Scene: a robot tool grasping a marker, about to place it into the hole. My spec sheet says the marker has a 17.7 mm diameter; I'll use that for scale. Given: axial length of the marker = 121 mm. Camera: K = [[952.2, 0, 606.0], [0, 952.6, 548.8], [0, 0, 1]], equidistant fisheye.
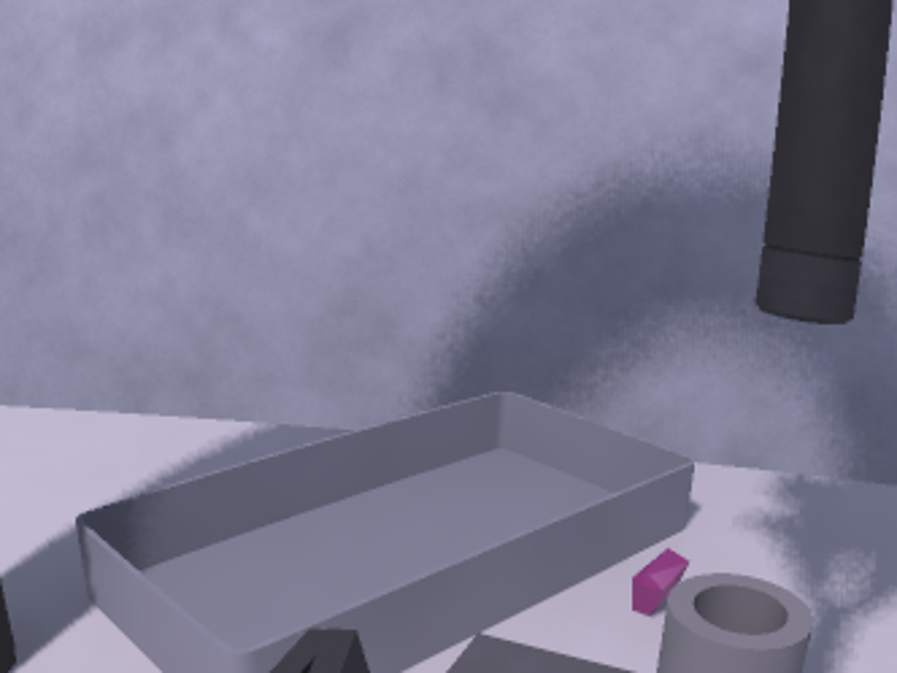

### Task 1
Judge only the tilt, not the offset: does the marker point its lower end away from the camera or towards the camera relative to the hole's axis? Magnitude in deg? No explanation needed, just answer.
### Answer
towards, 3°
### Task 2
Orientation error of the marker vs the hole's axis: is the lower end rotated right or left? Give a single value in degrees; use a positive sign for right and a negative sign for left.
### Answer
1
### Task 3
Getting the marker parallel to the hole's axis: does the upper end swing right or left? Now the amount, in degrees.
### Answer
right, 1°
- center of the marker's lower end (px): (803, 315)
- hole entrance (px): (741, 608)
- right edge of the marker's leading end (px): (847, 322)
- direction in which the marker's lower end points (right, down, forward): [-0.09, 0.91, 0.40]
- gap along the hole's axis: 59 mm
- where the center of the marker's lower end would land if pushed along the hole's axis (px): (750, 604)
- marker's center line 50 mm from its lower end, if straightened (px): (845, 37)
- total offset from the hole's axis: 3 mm
